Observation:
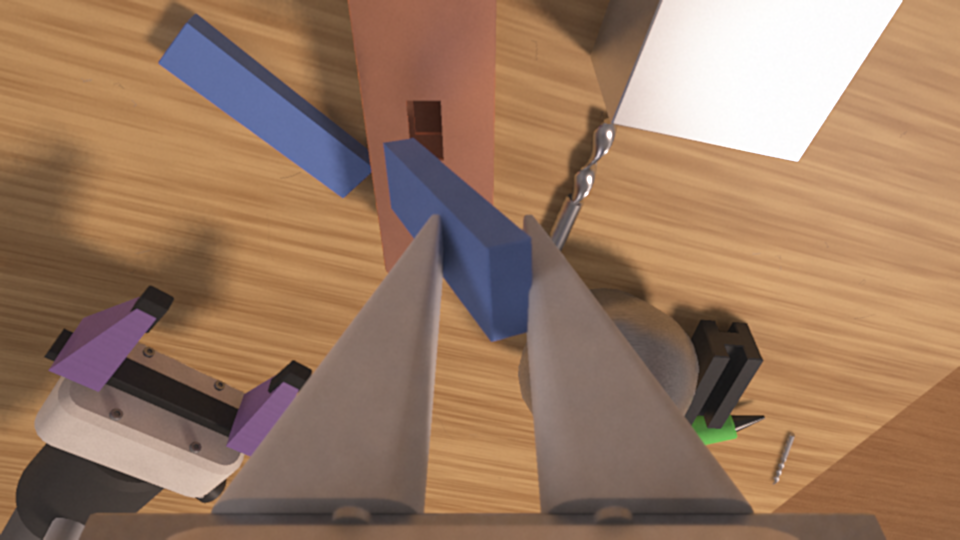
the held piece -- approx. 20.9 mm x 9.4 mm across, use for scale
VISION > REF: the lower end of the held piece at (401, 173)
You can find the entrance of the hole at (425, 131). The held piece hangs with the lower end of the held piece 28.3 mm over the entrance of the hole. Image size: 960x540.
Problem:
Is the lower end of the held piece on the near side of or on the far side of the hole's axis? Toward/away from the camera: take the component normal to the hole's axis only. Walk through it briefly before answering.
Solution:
Leading end at (401, 173), hole at (425, 131)
Gap along the axis ≈ 28.3 mm
Pushed straight in, it lands at (409, 127)
Its miss has a component of 1.9 px to the near side
Scale that way ≈ 2.57 px/mm
Offset = 1.9 / 2.57 = 0.7 mm
Answer: Near side

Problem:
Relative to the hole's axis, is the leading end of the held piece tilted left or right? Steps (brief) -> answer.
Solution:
Leading end at (401, 173)
50 mm back along its center line: (455, 231)
If it were straight, that would be at (382, 286)
The difference has a component of 63.0 px right
At about 4.13 px/mm, that's 63.0 / 4.13 = 15.3 mm
Its back end leans asin(15.3 / 50) = 18° that way, so its leading end points left
Answer: Left

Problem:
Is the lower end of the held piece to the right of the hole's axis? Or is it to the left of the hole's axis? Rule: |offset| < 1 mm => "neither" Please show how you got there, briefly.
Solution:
Leading end at (401, 173), hole at (425, 131)
Gap along the axis ≈ 28.3 mm
Pushed straight in, it lands at (409, 127)
Its miss has a component of 16.2 px left
Scale that way ≈ 2.95 px/mm
Offset = 16.2 / 2.95 = 5.5 mm
Answer: Left

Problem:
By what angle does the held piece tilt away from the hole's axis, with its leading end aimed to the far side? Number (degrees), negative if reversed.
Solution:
20

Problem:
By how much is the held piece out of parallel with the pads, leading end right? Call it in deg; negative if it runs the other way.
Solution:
-21
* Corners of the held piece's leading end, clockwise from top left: (382, 142), (413, 137), (419, 202), (390, 207)
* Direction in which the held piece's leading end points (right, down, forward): [-0.37, -0.39, 0.84]
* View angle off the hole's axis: 30 degrees
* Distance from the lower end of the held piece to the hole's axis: 5.6 mm
